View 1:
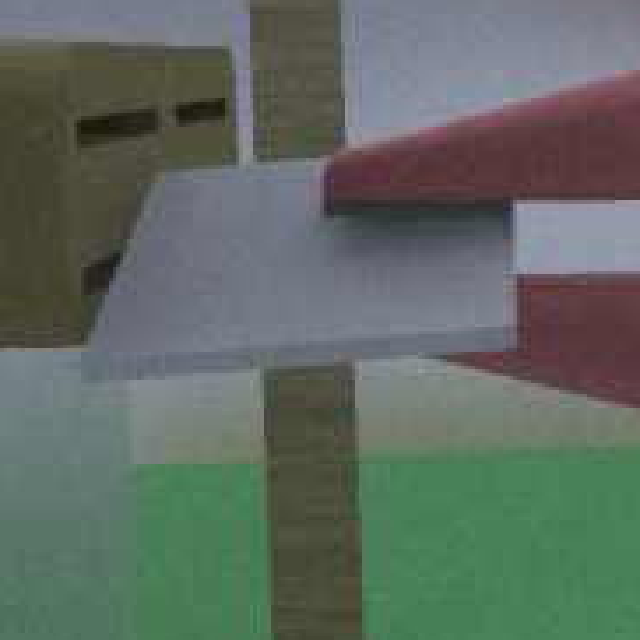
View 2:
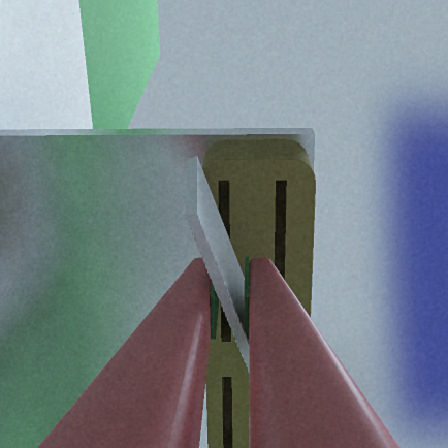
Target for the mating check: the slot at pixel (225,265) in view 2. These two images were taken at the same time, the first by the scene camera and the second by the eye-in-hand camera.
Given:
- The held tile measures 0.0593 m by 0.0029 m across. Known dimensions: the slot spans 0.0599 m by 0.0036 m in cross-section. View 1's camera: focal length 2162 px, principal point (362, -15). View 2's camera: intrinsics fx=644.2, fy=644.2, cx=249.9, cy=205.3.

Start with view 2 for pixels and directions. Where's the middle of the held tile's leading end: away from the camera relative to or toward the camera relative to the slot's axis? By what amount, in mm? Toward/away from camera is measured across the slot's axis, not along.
10.0 mm toward
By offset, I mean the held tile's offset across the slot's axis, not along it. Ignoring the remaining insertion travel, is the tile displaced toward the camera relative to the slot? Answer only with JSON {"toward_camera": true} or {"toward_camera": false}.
{"toward_camera": true}
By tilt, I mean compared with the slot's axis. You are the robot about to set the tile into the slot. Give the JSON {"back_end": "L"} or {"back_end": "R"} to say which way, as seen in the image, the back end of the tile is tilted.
{"back_end": "R"}
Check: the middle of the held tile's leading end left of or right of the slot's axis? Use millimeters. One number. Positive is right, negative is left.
-0.5
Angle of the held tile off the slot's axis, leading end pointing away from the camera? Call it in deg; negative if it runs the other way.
1
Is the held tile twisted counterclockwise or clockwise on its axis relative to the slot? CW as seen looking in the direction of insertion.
counterclockwise
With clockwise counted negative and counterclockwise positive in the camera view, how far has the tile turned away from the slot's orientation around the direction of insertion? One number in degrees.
+19°
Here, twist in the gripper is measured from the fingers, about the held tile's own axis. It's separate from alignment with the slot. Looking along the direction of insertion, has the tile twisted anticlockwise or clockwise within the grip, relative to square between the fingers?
anticlockwise
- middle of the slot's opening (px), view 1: (127, 261)
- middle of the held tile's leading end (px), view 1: (122, 268)
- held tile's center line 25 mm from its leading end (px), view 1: (311, 251)
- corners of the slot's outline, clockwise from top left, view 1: (81, 269), (163, 230), (164, 254), (82, 299)
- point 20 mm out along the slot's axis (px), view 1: (274, 256)
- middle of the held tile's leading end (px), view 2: (224, 239)
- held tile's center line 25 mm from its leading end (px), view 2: (228, 272)
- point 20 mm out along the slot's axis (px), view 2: (223, 294)
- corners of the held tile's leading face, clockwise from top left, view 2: (188, 158), (197, 155), (257, 312), (249, 315)
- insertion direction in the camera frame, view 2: [-0.02, -0.36, 0.93]
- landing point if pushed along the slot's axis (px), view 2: (224, 237)
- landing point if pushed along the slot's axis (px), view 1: (113, 268)
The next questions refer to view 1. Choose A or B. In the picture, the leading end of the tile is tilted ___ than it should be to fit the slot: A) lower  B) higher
A
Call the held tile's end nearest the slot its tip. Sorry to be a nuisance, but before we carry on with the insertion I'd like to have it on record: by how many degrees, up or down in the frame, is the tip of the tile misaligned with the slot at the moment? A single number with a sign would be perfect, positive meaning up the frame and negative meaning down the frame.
-3°
